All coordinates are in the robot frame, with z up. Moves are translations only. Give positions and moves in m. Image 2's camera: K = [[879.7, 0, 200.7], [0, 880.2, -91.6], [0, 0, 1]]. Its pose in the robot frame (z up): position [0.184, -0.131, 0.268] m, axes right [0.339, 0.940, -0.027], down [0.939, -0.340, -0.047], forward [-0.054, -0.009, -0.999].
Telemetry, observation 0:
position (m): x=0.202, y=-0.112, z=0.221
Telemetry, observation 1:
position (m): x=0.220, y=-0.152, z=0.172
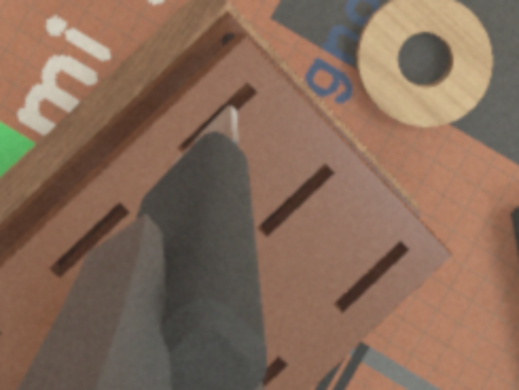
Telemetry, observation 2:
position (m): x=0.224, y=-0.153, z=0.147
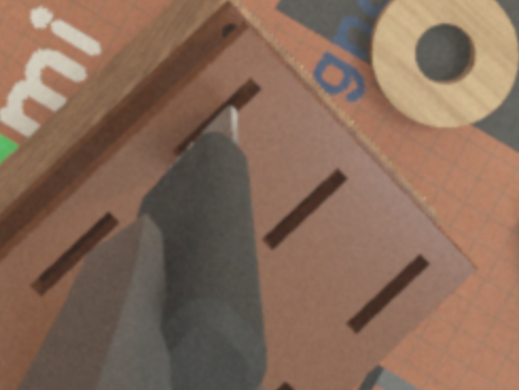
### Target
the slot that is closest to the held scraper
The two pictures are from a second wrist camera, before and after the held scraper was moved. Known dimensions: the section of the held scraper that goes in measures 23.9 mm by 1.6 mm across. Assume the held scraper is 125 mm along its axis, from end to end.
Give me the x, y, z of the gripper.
x=0.224, y=-0.153, z=0.147
